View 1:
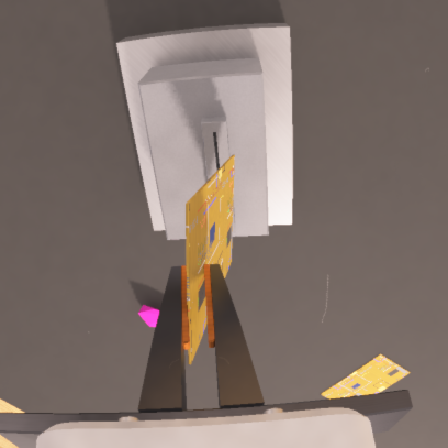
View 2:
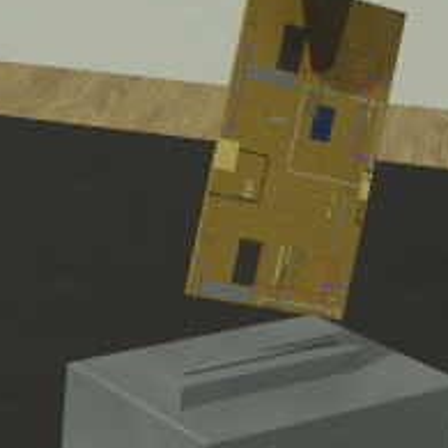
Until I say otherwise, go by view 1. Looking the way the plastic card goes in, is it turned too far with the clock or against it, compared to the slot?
With it
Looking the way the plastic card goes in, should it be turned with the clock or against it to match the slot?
Against it
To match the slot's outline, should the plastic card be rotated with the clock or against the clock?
against
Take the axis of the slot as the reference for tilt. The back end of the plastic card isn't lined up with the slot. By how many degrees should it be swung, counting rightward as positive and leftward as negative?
+8.7°
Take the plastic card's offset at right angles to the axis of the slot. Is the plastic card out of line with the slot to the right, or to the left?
right
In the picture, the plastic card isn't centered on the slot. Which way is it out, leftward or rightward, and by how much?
Rightward, 7.0 mm
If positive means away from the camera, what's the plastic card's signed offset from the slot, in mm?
+5.4 mm
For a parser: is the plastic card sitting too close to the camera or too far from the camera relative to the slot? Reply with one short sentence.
It is too far from the camera.
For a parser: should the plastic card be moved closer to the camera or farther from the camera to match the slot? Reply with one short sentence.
It should be moved closer to the camera.
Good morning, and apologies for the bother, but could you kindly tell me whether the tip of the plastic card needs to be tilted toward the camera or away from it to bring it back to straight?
Toward
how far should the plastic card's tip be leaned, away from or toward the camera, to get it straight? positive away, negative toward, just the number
-14.3°
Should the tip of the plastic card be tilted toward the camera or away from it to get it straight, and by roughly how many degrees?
Toward the camera, 14.3°
